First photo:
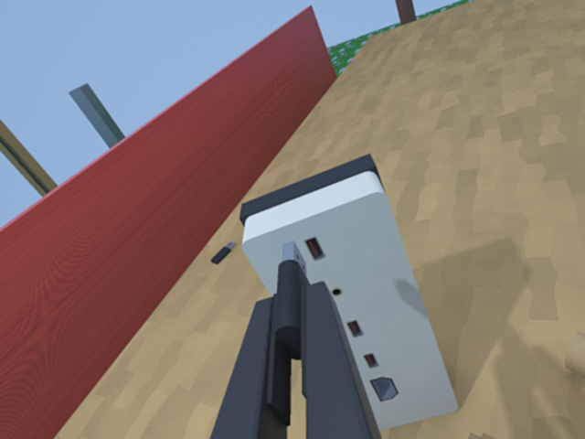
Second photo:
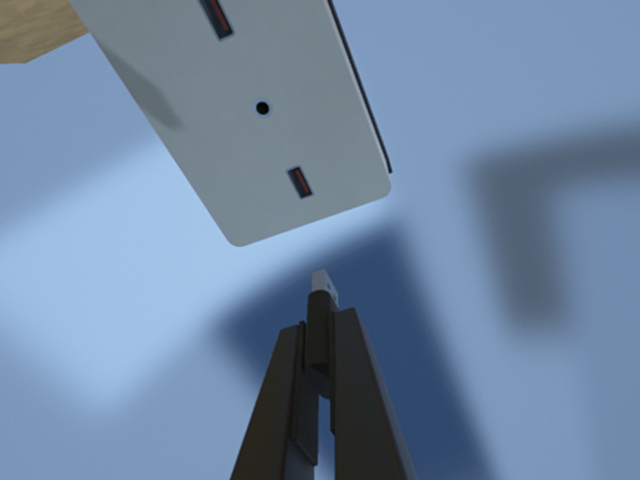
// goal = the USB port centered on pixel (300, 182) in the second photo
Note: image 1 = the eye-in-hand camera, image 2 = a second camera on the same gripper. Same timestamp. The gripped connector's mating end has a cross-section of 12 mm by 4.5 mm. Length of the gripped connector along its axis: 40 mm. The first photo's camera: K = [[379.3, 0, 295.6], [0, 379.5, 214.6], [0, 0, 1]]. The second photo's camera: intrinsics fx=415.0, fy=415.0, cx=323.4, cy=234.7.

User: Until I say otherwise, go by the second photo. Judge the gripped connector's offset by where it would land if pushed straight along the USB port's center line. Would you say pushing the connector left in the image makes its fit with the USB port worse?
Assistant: No

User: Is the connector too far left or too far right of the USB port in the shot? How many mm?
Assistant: Right, 12.5 mm

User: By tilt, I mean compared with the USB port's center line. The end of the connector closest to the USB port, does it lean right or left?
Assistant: It leans left.

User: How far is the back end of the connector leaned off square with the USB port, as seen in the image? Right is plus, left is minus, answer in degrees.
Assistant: 1.7°

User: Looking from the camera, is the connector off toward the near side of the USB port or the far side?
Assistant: Far side
